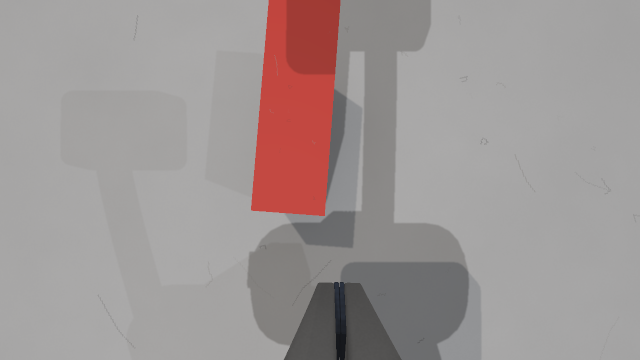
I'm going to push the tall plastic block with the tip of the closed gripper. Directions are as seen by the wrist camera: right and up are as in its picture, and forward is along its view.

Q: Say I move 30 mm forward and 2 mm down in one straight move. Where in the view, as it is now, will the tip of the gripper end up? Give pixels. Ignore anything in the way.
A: (335, 281)

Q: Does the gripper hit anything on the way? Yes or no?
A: No
